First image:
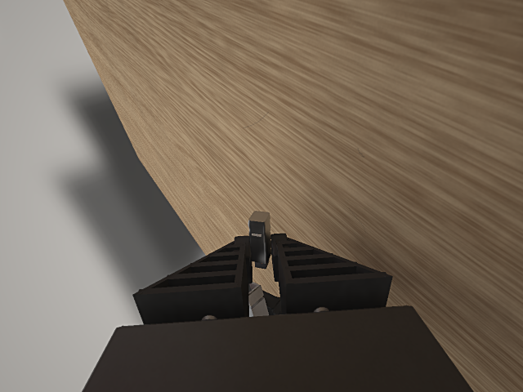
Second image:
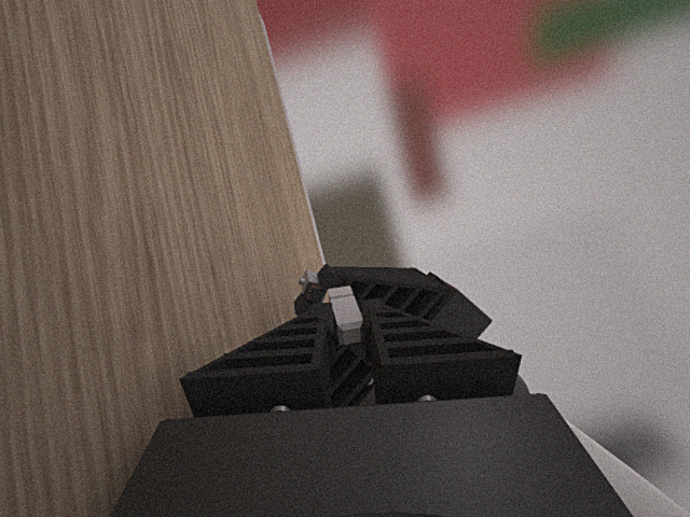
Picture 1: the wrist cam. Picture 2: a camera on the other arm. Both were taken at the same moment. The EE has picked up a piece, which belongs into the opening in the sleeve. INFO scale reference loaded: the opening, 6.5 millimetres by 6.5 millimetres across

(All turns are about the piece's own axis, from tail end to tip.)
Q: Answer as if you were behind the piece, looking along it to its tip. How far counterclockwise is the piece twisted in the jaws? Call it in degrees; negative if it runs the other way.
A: -19
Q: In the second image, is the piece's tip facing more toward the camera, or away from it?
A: Toward
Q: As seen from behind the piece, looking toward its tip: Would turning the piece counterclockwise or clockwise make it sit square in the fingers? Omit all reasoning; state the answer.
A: Counterclockwise
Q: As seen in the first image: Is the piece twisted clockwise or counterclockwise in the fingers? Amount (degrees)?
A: Clockwise, 19°
